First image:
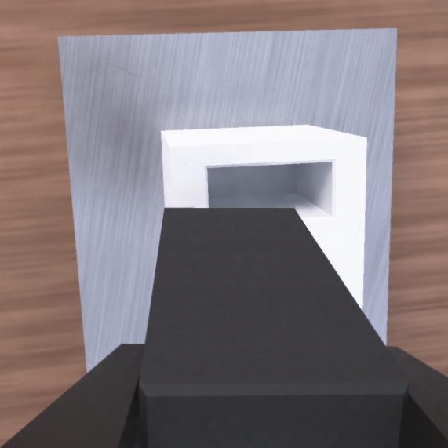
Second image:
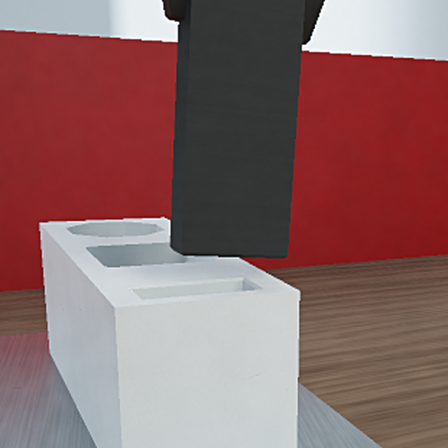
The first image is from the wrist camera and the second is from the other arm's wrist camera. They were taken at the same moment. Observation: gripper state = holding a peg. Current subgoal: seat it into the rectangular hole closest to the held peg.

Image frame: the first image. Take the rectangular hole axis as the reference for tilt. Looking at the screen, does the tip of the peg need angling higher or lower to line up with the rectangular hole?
Lower

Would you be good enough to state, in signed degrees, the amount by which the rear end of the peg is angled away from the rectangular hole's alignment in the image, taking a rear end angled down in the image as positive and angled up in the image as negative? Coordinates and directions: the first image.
+4°

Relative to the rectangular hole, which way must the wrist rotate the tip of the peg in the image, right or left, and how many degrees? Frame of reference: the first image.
Left, 5 degrees

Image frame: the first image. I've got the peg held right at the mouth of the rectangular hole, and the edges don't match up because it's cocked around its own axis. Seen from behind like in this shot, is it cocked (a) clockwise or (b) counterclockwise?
a

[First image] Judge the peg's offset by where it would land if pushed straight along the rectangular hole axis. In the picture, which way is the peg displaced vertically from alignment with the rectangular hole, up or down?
Down

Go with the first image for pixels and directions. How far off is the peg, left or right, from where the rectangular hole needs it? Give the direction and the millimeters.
15.5 mm left

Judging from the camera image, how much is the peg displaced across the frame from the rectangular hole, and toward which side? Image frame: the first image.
15.5 mm toward the left
